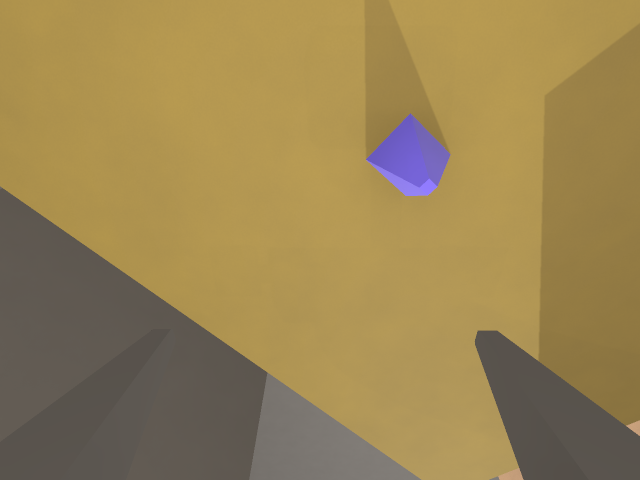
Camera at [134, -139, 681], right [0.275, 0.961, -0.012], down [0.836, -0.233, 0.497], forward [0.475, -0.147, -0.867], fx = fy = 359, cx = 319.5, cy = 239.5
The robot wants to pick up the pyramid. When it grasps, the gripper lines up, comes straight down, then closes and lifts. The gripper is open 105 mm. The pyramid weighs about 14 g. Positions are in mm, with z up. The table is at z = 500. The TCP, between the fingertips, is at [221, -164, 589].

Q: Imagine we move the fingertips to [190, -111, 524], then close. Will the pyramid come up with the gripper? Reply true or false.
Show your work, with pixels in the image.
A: Open fingertips: [303, 154] and [541, 154]
Their height above the table: 24 mm
Way in: clear.
The fingers overlap it by 14 mm from their tips.
They meet a corner or a slope.
That's too steep for friction to hold.
Answer: false
